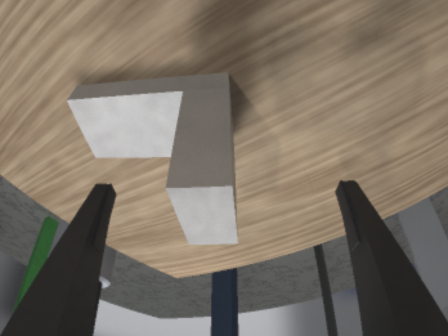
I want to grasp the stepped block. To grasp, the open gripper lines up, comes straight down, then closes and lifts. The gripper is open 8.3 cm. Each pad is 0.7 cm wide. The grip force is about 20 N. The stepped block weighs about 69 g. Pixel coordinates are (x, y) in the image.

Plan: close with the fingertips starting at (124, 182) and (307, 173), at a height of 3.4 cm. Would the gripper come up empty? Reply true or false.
false
